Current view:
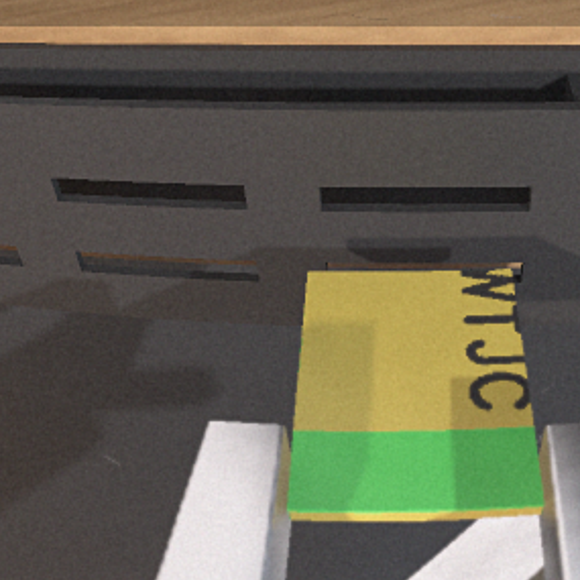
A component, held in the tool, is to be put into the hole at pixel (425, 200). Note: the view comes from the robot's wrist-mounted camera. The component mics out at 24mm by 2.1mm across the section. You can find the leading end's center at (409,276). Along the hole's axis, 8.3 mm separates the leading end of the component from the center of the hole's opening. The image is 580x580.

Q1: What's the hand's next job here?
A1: Shift the component 2.0 mm right and 4.9 mm to the near side. Then guide it straight in.

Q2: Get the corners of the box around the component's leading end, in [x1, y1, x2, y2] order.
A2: [307, 267, 510, 282]

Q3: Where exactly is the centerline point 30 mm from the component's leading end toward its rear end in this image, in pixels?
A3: (415,498)

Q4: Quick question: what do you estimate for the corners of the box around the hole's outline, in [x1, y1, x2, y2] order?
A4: [318, 186, 532, 211]

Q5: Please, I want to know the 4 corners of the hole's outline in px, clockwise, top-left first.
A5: (318,186), (532,186), (529,211), (320,211)

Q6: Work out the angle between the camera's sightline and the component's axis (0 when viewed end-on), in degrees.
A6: 47°

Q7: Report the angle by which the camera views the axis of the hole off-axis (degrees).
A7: 42°

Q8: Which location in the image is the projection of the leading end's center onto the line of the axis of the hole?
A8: (426,247)

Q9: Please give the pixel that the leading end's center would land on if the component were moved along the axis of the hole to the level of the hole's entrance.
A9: (409,228)

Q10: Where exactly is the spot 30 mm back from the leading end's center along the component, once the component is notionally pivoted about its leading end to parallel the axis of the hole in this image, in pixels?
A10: (408,498)
